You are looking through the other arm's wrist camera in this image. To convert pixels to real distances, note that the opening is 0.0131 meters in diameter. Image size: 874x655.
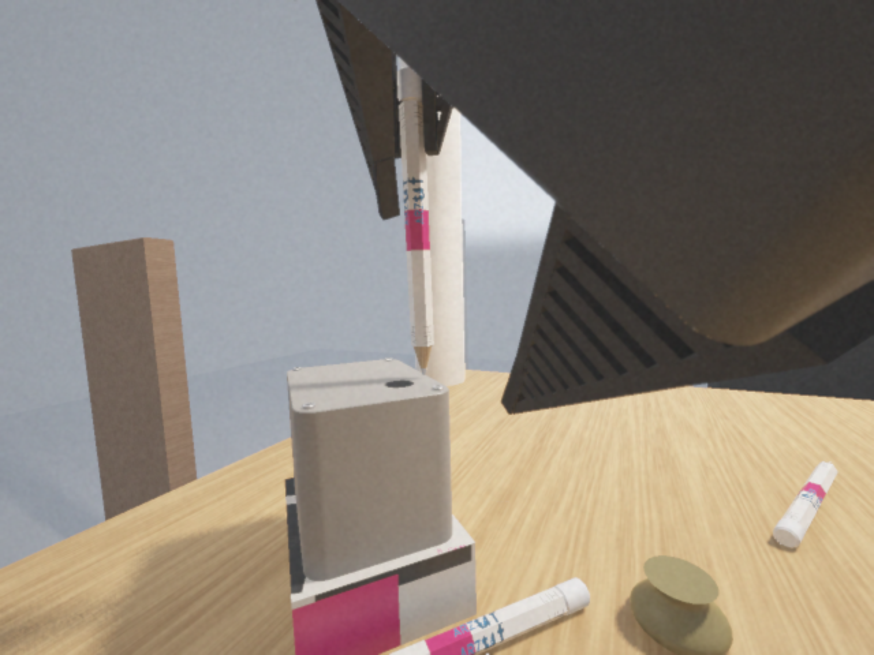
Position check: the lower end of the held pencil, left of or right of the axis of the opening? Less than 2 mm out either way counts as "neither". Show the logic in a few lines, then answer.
Lower end at [424, 375], opening at [399, 384]
Gap along the axis ≈ 1.3 mm
Pushed straight in, it lands at [424, 377]
Its miss has a component of 25.1 px right
Scale that way ≈ 2.24 px/mm
Offset = 25.1 / 2.24 = 11.2 mm
So: Right
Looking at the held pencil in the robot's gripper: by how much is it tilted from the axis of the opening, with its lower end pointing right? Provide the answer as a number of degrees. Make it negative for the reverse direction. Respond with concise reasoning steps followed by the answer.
Lower end at [424, 375]
50 mm back along its center line: [418, 265]
If it were straight, that would be at [420, 265]
The difference has a component of 1.6 px left
At about 2.26 px/mm, that's 1.6 / 2.26 = 0.7 mm
Its top leans asin(0.7 / 50) = 1° that way, so its lower end points right
So: 1
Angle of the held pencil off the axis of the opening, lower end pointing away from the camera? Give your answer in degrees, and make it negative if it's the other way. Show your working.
If it were straight, the held pencil would be seen about 77° from end-on
It's seen about 73° from end-on
Its top leans 77 - 73 = 4° closer to the camera, so its lower end points farther from the camera
So: 4
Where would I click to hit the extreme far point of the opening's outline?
[399, 380]
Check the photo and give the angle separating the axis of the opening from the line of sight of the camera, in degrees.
76
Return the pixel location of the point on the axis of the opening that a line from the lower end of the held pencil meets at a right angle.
[399, 381]
